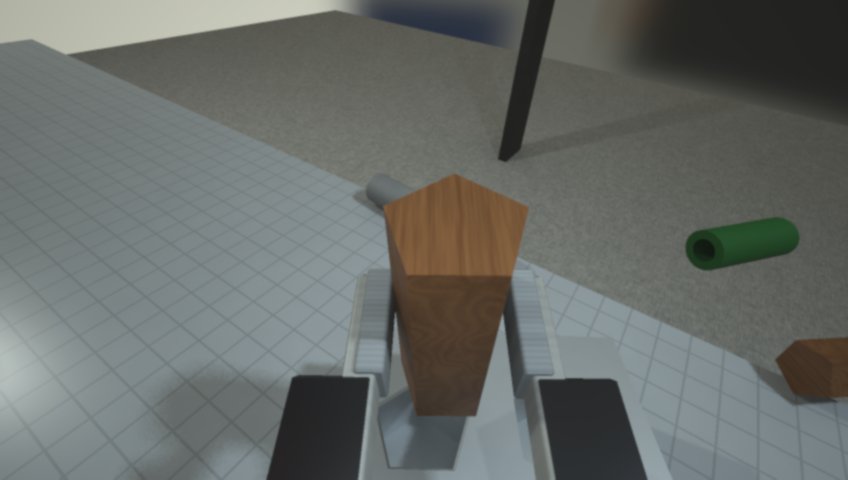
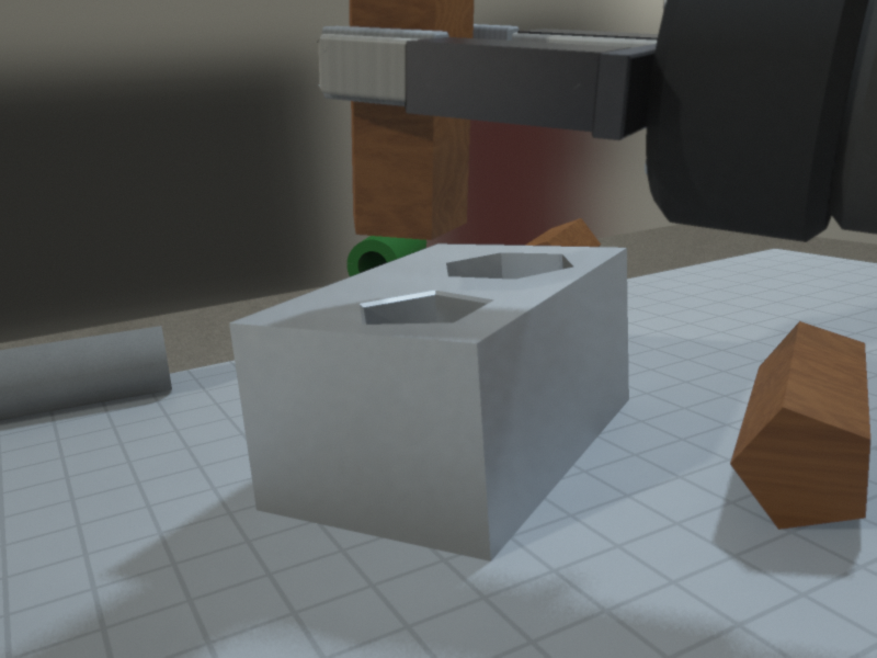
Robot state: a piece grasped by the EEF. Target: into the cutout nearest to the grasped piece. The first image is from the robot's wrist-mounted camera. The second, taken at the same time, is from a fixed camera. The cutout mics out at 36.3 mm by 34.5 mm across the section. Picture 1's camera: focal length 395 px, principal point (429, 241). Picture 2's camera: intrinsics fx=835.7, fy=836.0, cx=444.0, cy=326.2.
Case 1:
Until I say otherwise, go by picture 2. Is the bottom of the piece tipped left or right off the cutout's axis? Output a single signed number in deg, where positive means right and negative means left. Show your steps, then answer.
Bottom at (405, 223)
50 mm back along its center line: (406, 31)
If it were straight, that would be at (388, 32)
The difference has a component of 17.1 px right
At about 3.9 px/mm, that's 17.1 / 3.9 = 4.4 mm
Its rear end leans asin(4.4 / 50) = 5° that way, so its bottom points left
Final answer: -5
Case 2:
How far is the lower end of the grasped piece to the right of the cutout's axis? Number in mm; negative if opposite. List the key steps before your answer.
Bottom at (405, 223), cutout at (421, 307)
Gap along the axis ≈ 21.7 mm
Pushed straight in, it lands at (411, 300)
Its miss has a component of 8.9 px left
Scale that way ≈ 3.61 px/mm
Offset = 8.9 / 3.61 = 2.5 mm
Final answer: -2.5
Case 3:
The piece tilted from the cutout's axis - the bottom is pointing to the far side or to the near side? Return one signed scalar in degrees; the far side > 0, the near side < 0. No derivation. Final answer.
7
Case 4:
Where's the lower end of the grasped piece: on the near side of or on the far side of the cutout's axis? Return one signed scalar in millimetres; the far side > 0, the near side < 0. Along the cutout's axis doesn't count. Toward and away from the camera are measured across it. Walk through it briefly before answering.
Picture 2: bottom at (405, 223), cutout at (421, 307)
Picture 1: bottom at (445, 376), cutout at (422, 423)
Let g be the gap along the axis, d the offset away from picture 2's camera, and s the offset to the right in picture 2
s ≈ -2.5 mm
In picture 2 it looks 23.4 mm out along the axis: 0.97 g + 0.24 d = 23.4
In picture 1 it looks 6.3 mm across the axis (right is positive): 0.8 d + 0.6 s = 6.3
Solving: g = 21.7 mm, d = 9.8 mm
Final answer: 9.8
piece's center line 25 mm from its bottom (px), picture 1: (448, 343)
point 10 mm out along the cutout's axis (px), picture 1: (424, 410)
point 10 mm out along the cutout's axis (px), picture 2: (418, 271)
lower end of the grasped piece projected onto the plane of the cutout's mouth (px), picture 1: (440, 406)
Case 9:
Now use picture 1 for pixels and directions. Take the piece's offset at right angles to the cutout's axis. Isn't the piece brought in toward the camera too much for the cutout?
No
